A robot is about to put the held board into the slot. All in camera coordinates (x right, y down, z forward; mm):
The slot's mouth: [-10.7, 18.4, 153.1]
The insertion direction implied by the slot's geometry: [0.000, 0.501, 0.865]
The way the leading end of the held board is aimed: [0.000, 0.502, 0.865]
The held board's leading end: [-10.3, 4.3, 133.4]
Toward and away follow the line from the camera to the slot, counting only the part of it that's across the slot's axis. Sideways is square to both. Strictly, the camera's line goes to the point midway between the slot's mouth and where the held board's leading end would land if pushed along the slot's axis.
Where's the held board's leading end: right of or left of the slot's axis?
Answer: Right
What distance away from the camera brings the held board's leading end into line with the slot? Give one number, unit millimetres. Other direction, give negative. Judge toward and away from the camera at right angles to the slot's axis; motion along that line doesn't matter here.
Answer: -2
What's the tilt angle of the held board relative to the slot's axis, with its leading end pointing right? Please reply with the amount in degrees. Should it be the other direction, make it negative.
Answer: 0
